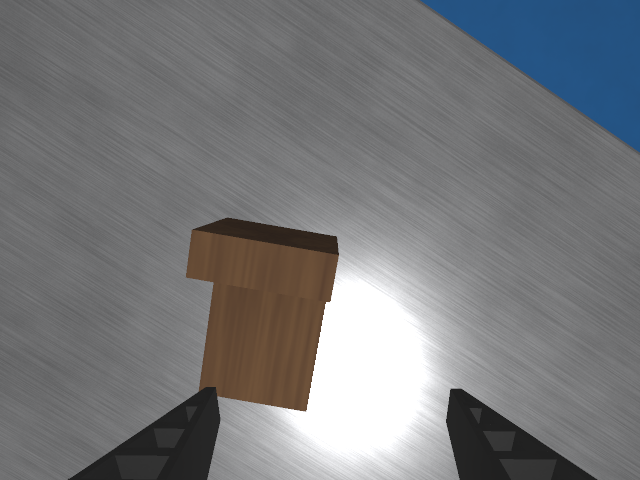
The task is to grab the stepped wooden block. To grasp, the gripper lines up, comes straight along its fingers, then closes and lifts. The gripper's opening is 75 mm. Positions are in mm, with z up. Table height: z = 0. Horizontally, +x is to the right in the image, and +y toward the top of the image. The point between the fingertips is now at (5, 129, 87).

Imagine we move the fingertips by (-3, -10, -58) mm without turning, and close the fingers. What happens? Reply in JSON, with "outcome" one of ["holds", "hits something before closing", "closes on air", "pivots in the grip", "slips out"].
{"outcome": "closes on air"}
